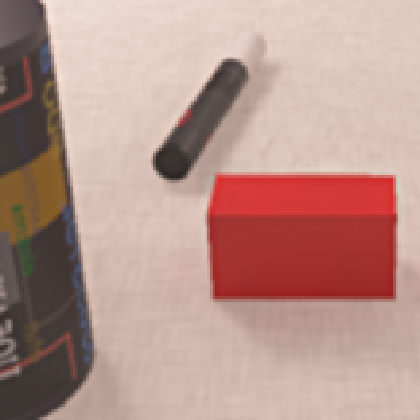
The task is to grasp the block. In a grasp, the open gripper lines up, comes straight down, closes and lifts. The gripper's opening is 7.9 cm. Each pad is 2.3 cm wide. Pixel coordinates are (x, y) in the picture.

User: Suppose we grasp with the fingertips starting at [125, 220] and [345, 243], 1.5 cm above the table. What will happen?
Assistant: A finger hits the block on the way in.
